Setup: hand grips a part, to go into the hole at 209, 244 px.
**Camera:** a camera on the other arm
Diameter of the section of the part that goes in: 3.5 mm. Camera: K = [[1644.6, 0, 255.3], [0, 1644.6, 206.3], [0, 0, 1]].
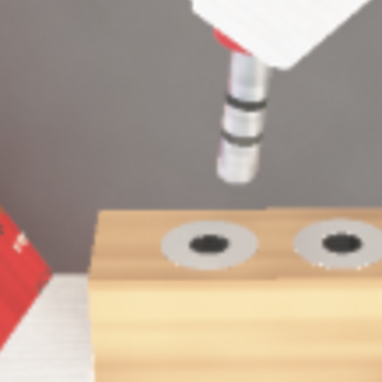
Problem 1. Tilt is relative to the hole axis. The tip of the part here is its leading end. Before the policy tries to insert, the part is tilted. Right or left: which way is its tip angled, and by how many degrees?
Left, 7 degrees

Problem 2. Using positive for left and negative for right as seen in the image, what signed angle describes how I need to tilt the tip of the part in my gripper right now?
-7°

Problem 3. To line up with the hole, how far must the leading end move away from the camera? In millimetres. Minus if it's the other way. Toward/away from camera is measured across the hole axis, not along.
6.1

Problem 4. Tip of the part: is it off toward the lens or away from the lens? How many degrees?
Away from the lens, 5°
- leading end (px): (235, 176)
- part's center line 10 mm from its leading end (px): (249, 77)
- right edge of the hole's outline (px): (229, 244)
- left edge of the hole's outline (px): (188, 245)
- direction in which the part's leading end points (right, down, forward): [-0.12, 0.83, 0.55]
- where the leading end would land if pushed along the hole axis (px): (237, 278)
